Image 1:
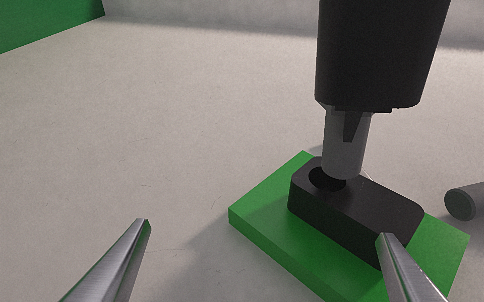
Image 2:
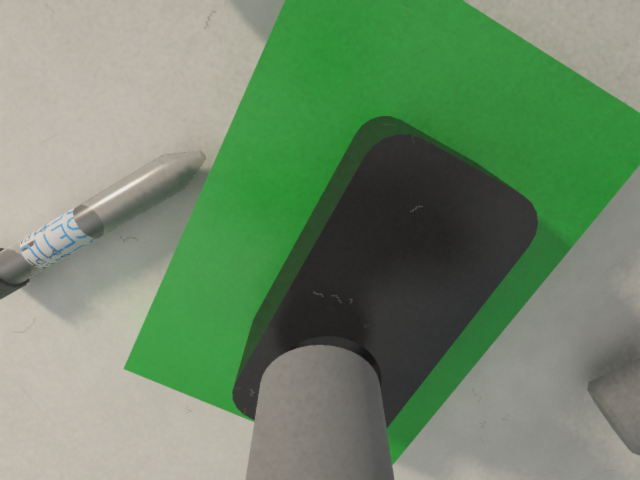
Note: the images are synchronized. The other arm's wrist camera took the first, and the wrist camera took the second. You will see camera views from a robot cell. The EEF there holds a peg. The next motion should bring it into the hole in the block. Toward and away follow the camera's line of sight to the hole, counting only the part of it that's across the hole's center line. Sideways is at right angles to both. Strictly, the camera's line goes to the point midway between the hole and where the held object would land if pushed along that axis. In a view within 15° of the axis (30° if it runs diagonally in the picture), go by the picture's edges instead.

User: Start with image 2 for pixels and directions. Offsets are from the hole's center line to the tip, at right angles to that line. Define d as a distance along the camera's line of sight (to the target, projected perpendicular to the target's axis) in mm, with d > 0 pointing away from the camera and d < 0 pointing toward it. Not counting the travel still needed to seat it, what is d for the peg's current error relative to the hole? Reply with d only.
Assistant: -7.8
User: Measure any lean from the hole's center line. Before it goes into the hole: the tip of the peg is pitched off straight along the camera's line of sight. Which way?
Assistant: Toward the lens
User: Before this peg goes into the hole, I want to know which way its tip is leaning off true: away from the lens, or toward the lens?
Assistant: Toward the lens
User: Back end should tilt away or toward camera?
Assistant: toward
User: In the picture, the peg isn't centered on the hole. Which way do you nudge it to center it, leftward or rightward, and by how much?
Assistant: Rightward, 2.1 mm
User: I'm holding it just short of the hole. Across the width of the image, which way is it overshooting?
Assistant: To the left.
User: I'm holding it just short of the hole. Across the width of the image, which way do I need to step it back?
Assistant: To the right.
